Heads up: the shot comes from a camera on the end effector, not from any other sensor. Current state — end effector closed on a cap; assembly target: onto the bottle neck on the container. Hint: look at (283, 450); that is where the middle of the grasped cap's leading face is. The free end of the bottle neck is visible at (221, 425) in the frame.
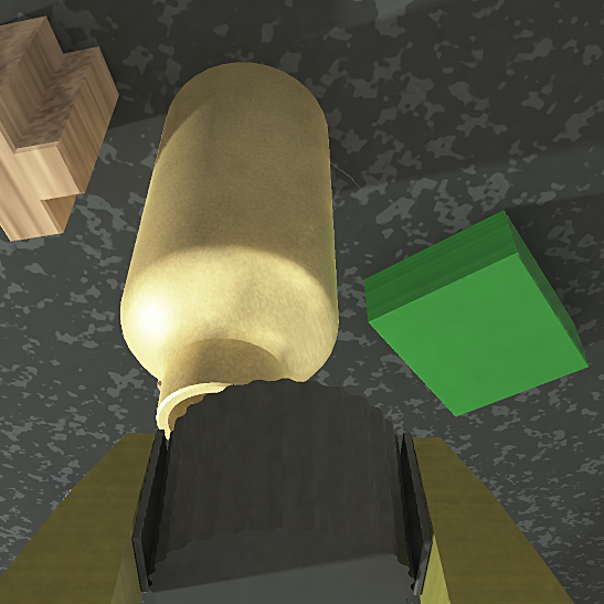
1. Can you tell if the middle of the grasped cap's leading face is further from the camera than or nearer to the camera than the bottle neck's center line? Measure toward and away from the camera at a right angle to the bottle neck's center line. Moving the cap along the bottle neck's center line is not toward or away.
Nearer
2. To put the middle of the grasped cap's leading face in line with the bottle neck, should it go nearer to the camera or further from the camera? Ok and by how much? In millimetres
Further, 43 mm
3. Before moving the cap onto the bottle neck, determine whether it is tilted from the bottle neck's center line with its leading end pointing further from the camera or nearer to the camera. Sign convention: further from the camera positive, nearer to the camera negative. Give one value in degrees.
0
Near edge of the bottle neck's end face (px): (221, 386)
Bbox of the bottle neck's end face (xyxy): [158, 386, 282, 459]
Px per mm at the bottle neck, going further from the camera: 2.6
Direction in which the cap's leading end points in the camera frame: [0.00, -0.73, 0.68]
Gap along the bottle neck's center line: 34 mm
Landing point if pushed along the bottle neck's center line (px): (286, 293)
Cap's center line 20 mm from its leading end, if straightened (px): (281, 579)
